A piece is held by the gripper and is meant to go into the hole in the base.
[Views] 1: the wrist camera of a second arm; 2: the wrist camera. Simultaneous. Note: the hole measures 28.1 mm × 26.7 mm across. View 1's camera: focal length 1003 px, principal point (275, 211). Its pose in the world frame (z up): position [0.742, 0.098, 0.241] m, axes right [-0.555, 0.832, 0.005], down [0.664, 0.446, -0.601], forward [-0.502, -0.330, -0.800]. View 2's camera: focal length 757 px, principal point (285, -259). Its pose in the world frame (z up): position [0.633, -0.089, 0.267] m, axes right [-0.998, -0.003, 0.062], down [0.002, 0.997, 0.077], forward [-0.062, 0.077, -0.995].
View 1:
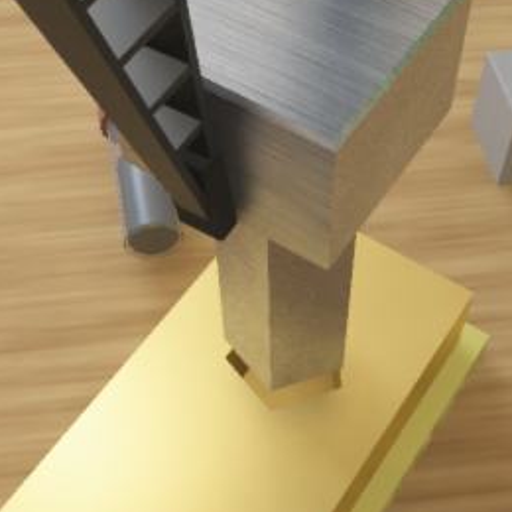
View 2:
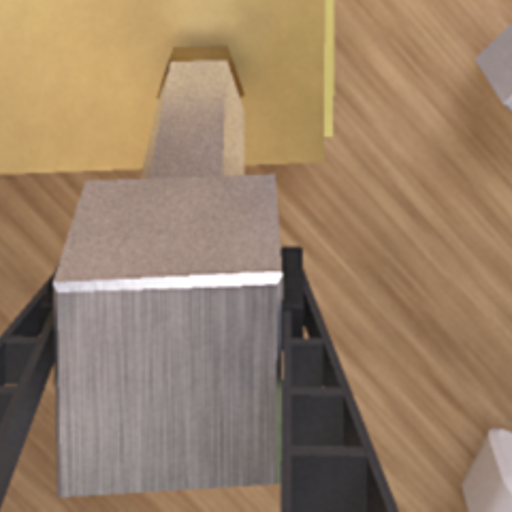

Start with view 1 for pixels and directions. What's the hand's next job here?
It's lined up and straight, so guide it straight in.

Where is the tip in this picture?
(288, 336)

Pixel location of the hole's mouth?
(287, 355)

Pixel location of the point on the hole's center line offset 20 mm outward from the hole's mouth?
(289, 311)

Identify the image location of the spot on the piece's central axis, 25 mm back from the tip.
(288, 274)

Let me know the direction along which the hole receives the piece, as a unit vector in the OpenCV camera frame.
[-0.01, 0.60, 0.80]

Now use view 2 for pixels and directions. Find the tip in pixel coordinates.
(199, 98)

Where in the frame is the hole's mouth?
(200, 82)

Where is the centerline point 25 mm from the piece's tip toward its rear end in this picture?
(194, 146)

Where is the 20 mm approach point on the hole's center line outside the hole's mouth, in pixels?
(197, 118)

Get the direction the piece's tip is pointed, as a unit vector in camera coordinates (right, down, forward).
[-0.06, -0.07, 1.00]

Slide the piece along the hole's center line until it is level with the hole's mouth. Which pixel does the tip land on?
(200, 82)

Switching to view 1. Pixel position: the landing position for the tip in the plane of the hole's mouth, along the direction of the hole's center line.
(287, 355)

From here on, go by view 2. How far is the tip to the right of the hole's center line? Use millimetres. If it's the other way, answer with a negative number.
0
